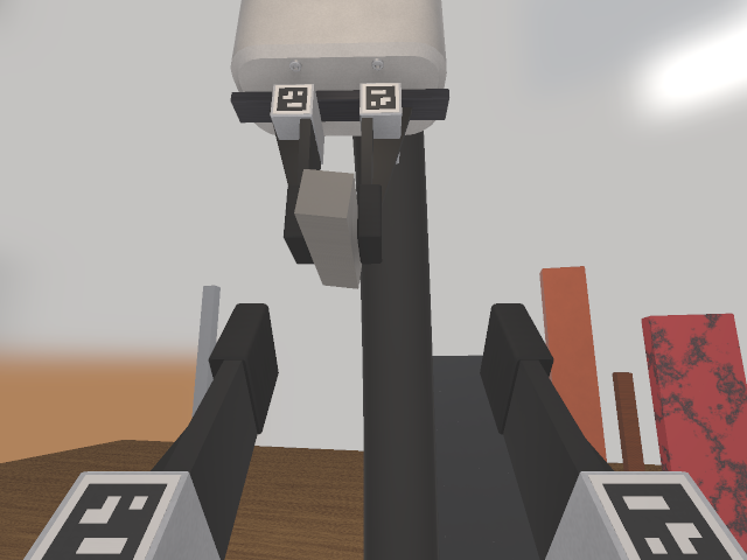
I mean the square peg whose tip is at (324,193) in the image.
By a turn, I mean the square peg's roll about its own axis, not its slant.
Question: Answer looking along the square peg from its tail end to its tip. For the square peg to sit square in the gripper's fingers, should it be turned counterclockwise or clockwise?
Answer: Clockwise

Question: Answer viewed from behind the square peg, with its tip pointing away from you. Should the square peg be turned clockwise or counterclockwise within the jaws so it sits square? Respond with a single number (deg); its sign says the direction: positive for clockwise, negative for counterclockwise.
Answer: 7

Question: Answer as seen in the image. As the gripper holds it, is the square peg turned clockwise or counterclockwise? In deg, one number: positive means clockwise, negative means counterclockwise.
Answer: 7
